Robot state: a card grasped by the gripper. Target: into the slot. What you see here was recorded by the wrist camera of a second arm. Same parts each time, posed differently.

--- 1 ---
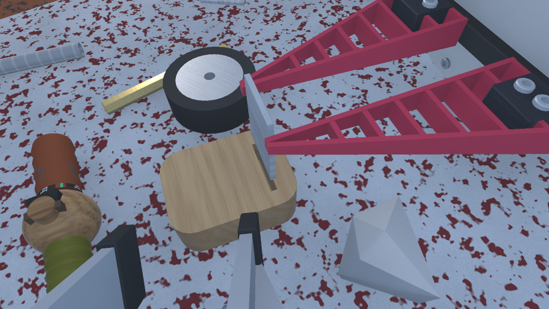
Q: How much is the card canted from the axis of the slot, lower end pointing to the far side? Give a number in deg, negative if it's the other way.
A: 0
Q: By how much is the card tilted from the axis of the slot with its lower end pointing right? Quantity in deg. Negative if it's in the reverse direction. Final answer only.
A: 0
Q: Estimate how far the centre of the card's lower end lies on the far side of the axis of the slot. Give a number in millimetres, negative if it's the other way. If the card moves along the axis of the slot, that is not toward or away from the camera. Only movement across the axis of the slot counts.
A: 0.0
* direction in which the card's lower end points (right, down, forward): [0.02, 0.58, 0.82]

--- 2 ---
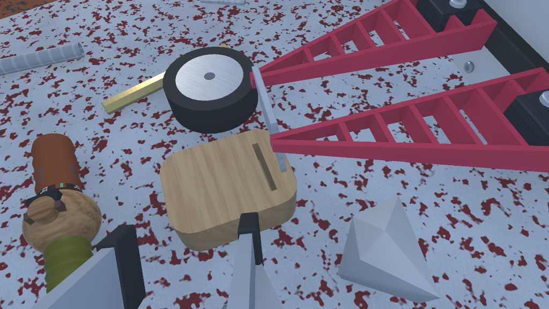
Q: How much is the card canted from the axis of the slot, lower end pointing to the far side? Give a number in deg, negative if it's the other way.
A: +5
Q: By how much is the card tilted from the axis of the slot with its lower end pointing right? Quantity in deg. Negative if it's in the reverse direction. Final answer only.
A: +6
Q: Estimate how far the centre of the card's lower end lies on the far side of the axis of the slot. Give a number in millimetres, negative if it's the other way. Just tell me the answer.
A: +1.1
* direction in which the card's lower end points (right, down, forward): [0.12, 0.49, 0.86]

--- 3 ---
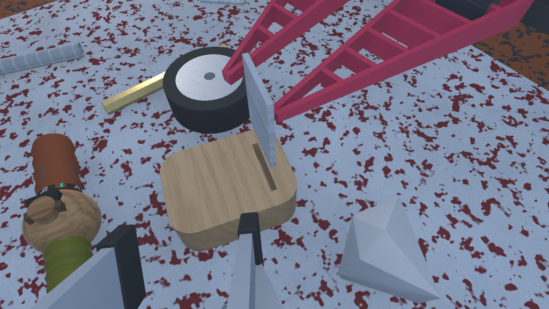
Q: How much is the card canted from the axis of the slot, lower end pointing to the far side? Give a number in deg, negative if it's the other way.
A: 0
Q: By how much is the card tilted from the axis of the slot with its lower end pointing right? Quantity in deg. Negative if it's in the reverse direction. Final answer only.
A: 0
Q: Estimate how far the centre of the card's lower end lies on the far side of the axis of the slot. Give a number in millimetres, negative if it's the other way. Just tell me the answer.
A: +0.2
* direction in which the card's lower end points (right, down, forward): [0.02, 0.58, 0.81]
